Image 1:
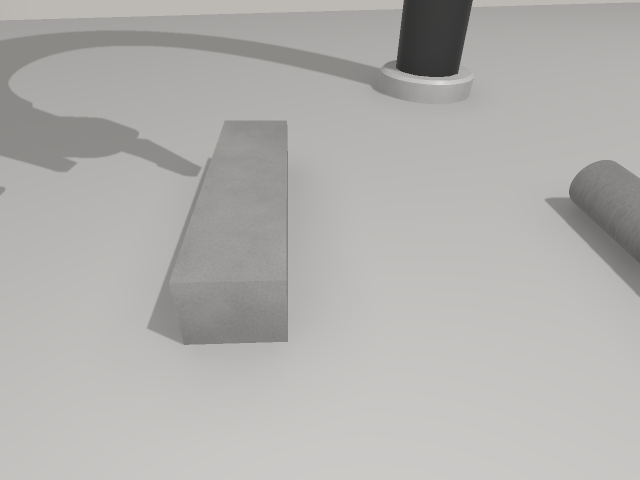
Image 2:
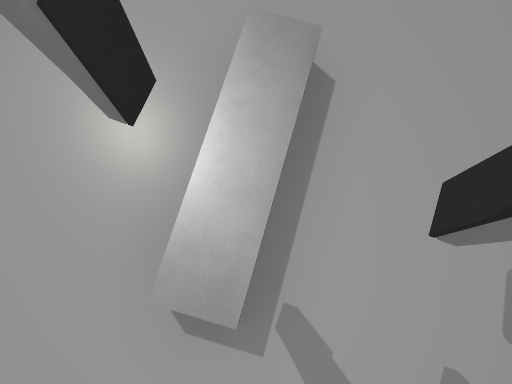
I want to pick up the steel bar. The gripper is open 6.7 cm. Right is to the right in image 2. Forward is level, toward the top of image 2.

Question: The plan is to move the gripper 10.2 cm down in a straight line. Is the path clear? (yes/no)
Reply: no
